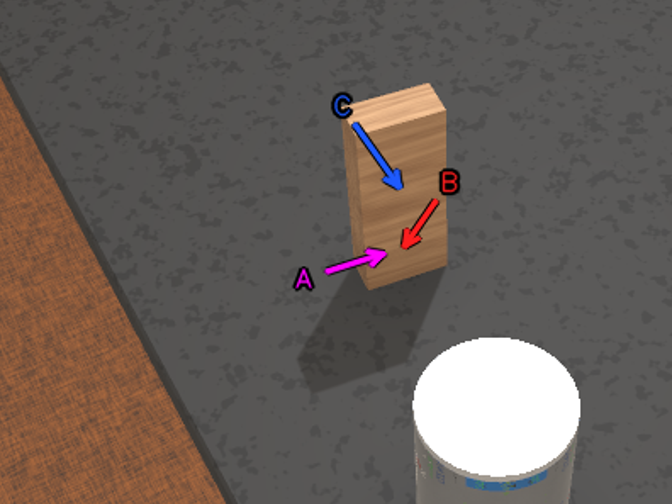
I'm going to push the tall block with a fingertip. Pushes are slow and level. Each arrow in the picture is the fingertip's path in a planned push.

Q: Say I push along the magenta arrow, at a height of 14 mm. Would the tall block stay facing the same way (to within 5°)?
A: Yes.
